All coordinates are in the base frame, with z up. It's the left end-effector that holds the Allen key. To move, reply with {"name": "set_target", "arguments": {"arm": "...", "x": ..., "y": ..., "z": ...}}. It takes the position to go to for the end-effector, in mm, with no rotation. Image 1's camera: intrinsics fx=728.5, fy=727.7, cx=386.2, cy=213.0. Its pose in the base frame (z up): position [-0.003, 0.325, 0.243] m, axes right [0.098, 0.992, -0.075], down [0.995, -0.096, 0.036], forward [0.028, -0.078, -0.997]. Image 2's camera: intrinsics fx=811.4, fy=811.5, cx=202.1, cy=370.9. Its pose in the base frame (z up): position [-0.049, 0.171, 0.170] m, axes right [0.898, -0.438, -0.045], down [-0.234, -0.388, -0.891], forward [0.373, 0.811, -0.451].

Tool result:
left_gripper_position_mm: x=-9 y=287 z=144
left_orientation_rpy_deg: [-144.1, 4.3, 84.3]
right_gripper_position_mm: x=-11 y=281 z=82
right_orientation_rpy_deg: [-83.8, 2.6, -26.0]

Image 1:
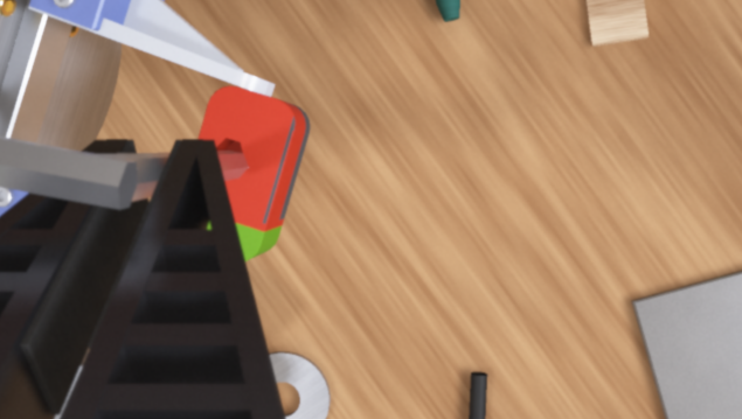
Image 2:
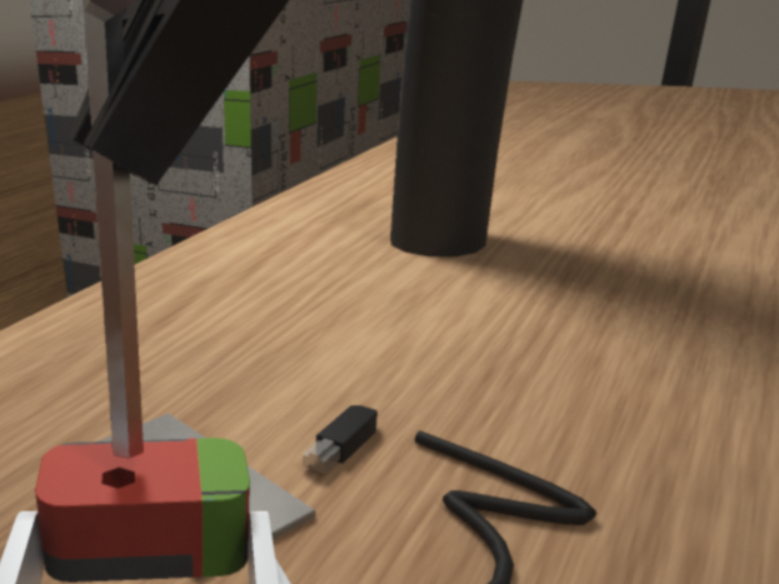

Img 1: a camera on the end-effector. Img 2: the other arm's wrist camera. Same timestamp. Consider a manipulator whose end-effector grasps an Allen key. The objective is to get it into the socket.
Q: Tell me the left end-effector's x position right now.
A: -9
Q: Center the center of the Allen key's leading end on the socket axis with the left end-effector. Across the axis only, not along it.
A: {"name": "set_target", "arguments": {"arm": "left", "x": -12, "y": 285, "z": 144}}
